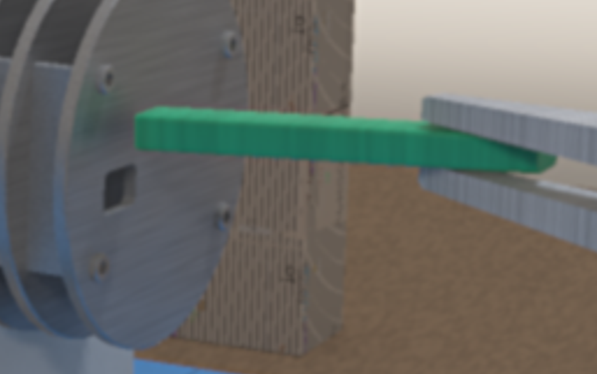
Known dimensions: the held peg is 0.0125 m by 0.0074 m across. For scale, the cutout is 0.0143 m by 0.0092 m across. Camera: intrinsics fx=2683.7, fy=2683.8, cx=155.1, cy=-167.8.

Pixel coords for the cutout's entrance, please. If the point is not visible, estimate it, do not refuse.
(120, 189)

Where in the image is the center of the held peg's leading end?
(147, 128)

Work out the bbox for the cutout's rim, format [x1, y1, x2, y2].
[103, 161, 136, 216]

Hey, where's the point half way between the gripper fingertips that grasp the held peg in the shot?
(427, 139)

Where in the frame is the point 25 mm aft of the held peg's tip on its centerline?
(257, 134)

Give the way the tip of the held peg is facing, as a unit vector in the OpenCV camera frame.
[-0.90, 0.00, 0.43]

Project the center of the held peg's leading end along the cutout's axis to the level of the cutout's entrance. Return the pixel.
(130, 126)

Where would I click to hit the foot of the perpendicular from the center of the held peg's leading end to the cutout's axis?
(137, 191)

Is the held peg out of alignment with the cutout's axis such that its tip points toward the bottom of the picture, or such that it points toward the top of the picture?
Down

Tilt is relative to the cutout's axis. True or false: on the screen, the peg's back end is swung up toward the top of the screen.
True

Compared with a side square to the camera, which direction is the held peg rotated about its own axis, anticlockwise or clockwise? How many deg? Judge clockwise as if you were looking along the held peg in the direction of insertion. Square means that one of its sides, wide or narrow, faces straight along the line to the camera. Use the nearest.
11° anticlockwise

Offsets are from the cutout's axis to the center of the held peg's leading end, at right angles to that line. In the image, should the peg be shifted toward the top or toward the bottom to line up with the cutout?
Toward the bottom

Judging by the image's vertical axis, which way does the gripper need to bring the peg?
Down

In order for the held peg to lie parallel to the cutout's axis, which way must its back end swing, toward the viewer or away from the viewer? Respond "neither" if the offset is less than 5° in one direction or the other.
neither

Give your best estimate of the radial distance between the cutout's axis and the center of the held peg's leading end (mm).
13.2
